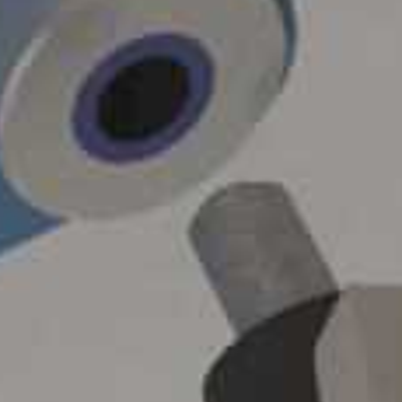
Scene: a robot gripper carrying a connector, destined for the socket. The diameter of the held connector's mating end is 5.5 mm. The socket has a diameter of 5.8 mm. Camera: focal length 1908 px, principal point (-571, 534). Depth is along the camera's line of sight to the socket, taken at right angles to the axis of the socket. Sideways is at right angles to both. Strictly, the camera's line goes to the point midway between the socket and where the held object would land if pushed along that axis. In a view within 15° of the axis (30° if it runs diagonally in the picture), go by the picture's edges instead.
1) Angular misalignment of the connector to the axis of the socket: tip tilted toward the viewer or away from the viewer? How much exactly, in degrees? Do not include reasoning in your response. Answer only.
9° toward
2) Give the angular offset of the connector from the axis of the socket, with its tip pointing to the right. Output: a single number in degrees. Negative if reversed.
10
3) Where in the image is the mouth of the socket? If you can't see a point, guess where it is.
(143, 99)
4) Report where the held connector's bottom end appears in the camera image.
(232, 206)
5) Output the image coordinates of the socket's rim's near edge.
(118, 71)
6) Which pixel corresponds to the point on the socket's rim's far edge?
(166, 127)
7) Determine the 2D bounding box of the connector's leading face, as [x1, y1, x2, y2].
[197, 181, 267, 230]
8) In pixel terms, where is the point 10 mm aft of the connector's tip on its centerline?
(304, 345)
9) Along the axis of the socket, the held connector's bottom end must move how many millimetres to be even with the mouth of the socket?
11.6 mm
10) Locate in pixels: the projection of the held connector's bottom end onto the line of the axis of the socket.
(232, 205)
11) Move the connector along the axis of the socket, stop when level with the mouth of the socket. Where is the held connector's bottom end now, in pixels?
(142, 100)
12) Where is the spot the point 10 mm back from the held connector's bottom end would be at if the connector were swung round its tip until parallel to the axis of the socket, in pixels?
(322, 311)
